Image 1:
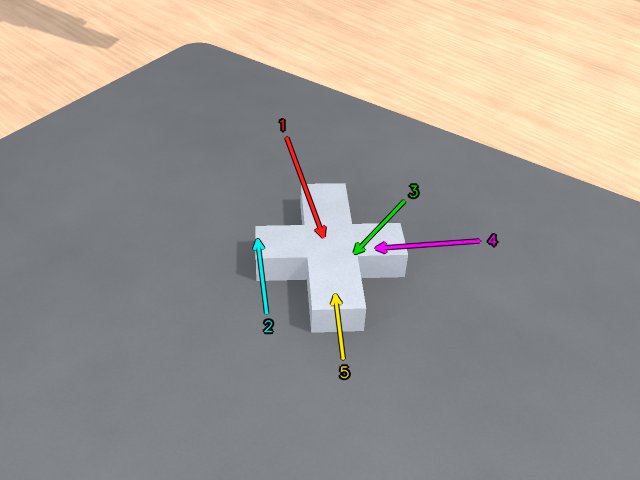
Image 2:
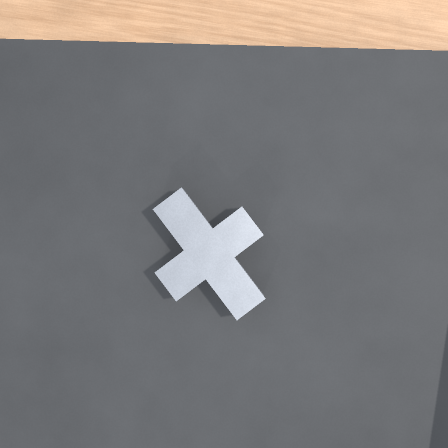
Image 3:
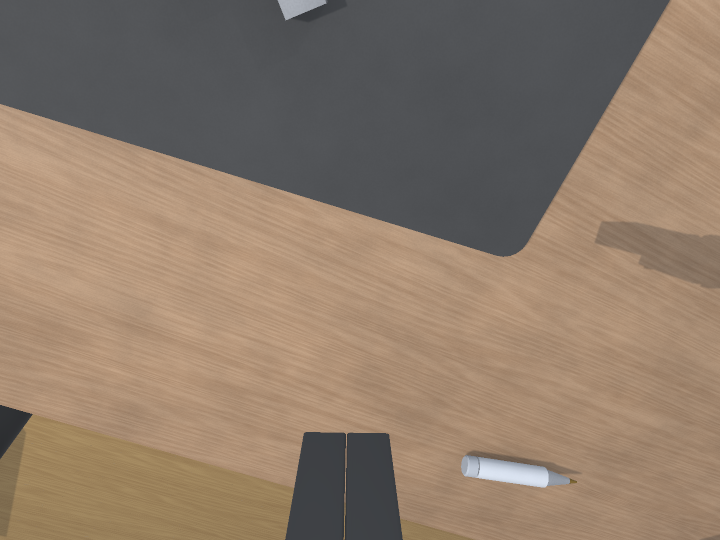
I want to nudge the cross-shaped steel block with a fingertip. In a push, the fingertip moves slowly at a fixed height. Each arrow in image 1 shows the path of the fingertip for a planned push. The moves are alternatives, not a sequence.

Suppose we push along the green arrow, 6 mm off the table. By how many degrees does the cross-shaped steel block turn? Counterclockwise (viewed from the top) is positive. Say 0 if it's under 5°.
-22

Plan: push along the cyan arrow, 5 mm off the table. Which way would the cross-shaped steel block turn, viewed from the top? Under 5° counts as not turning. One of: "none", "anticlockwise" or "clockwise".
clockwise
